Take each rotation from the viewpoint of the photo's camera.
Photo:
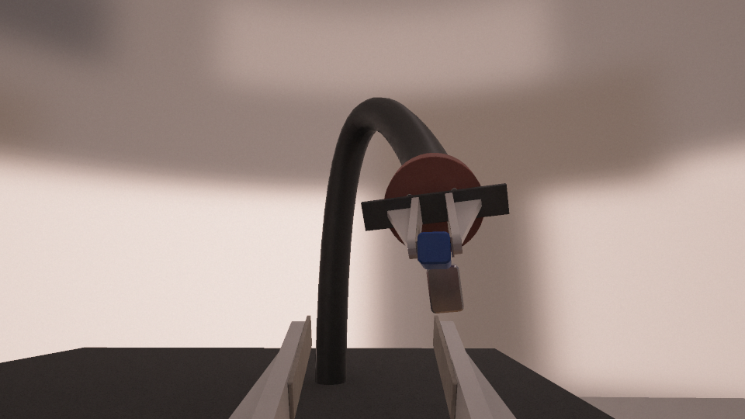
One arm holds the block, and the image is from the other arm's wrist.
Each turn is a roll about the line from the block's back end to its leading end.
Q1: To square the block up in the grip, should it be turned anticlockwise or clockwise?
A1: anticlockwise
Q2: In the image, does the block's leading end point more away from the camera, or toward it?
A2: toward
